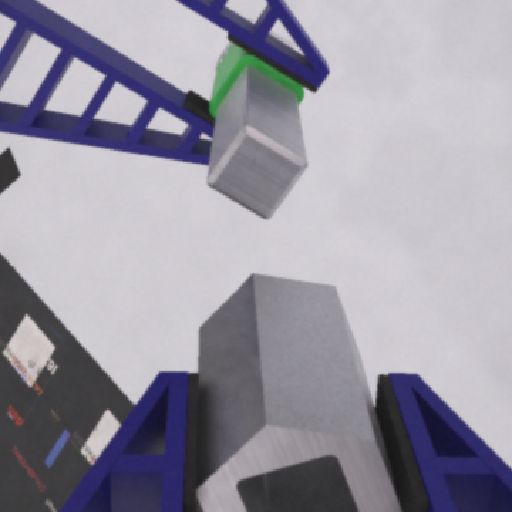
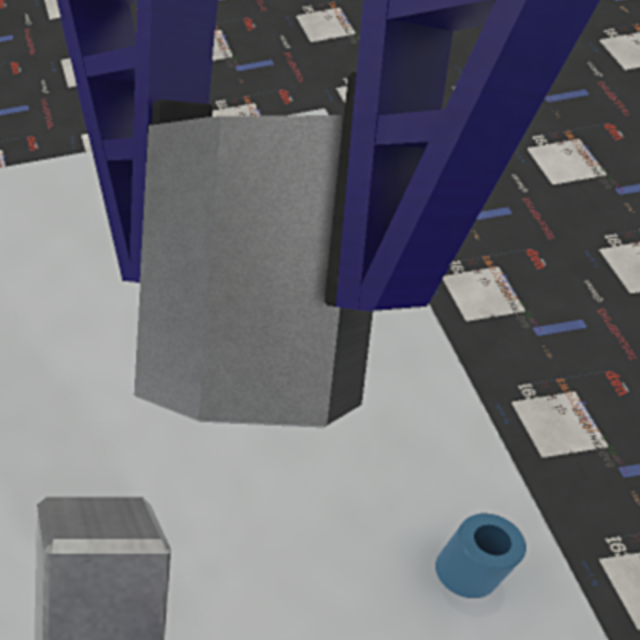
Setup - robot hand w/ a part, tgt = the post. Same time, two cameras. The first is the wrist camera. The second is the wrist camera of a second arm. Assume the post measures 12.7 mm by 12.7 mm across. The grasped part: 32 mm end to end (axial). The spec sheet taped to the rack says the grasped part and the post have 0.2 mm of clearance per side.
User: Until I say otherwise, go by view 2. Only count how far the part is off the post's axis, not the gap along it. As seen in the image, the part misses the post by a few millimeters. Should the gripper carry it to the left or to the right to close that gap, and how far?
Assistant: To the left, 14.9 mm
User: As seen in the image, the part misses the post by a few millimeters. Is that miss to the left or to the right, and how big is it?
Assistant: To the right, 14.9 mm
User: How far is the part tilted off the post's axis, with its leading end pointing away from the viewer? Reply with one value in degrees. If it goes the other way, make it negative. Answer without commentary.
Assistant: -4
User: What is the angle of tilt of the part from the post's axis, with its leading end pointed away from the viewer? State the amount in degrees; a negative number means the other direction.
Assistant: -4
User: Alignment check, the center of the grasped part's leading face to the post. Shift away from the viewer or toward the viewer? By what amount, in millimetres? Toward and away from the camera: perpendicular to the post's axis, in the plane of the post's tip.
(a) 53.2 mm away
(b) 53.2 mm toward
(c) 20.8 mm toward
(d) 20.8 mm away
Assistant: c
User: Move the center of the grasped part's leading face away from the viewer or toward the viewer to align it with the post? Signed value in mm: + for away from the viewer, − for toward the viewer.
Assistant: -20.8
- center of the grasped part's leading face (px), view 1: (279, 338)
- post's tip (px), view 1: (256, 176)
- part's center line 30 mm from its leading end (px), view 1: (299, 494)
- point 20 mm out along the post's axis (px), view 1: (257, 234)
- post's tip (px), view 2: (100, 516)
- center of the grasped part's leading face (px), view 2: (245, 402)
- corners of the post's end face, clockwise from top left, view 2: (46, 496), (142, 496), (161, 539), (53, 539)
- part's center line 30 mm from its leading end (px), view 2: (268, 141)
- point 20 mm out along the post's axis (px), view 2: (109, 329)
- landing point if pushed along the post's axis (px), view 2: (240, 459)
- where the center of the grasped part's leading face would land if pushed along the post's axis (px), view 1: (278, 312)
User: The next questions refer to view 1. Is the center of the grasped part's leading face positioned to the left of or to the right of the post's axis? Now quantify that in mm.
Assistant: right, 2.8 mm
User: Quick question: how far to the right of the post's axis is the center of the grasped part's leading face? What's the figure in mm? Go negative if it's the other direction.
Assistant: 2.8
